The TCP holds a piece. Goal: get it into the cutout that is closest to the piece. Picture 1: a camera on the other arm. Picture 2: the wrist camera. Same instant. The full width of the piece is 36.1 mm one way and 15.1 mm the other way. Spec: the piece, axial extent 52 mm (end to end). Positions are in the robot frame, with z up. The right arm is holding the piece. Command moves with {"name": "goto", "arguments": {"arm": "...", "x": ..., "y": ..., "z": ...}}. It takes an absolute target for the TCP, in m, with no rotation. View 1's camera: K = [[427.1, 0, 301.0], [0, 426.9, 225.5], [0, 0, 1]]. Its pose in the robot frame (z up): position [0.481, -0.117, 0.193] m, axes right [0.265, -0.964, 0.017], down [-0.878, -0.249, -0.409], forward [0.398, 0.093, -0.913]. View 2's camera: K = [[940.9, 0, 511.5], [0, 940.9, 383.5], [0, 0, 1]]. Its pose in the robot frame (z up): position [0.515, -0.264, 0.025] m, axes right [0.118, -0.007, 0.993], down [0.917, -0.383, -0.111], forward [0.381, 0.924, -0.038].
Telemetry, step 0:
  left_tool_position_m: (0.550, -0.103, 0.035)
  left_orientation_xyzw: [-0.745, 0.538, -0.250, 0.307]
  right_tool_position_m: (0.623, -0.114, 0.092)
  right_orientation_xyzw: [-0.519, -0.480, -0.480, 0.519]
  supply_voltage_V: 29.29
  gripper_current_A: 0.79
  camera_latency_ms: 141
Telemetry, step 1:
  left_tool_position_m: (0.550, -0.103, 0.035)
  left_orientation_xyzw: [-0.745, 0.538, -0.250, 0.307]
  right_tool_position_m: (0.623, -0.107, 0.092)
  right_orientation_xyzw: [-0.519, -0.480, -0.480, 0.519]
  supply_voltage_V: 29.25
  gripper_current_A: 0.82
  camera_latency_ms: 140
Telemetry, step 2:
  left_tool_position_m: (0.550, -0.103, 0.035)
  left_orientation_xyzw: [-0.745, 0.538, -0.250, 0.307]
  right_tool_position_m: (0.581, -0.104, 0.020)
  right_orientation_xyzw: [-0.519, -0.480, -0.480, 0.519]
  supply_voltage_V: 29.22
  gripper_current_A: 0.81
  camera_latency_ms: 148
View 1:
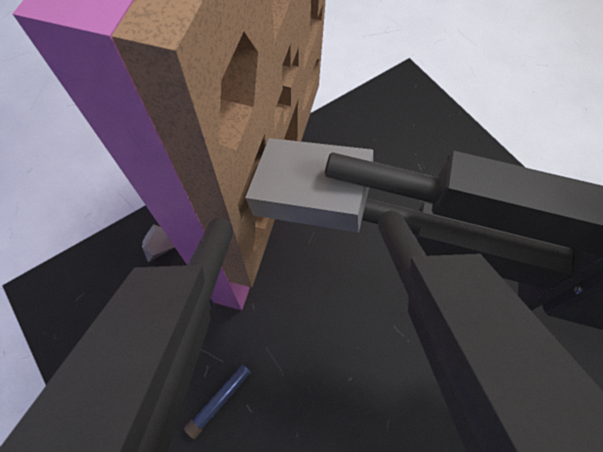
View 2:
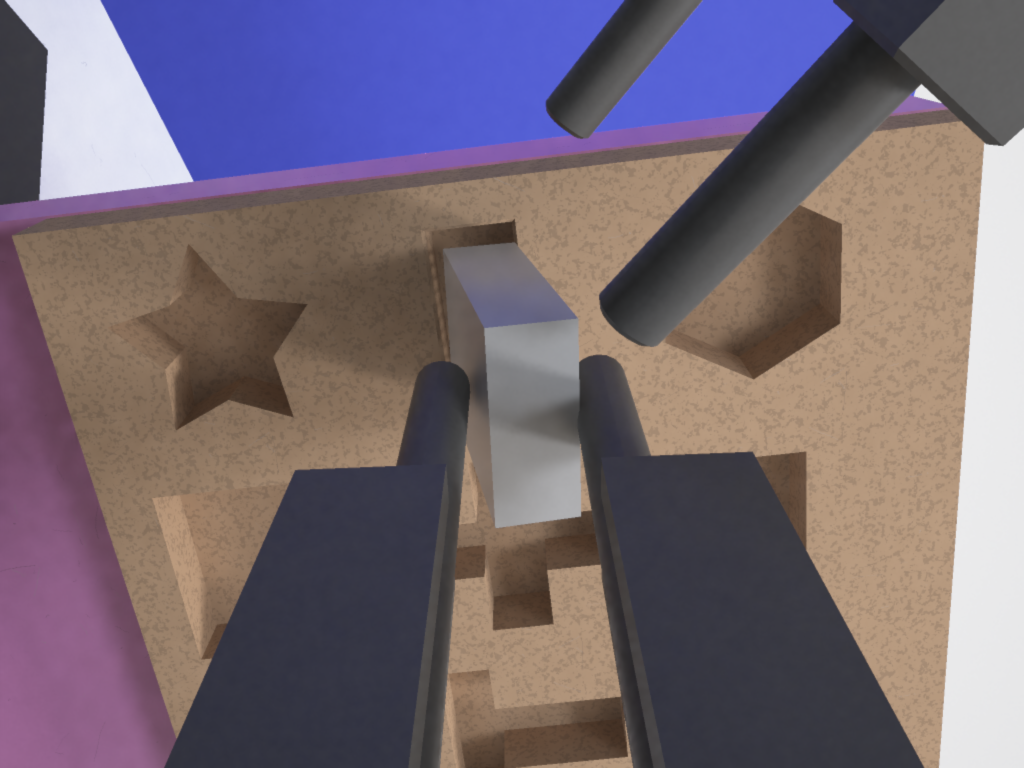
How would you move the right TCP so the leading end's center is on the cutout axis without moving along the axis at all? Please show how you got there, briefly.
Now at (0.581, -0.104, 0.020)
Move by (-0.002, 0.000, -0.001)
x: 0.581 - 0.002 = 0.579
y: -0.104 + 0.000 = -0.104
z: 0.020 - 0.001 = 0.019
Answer: {"name": "goto", "arguments": {"arm": "right", "x": 0.579, "y": -0.104, "z": 0.019}}
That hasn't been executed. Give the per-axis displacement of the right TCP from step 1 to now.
(-0.042, 0.003, -0.072)
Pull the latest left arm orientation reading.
[-0.745, 0.538, -0.250, 0.307]
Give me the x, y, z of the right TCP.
(0.581, -0.104, 0.020)
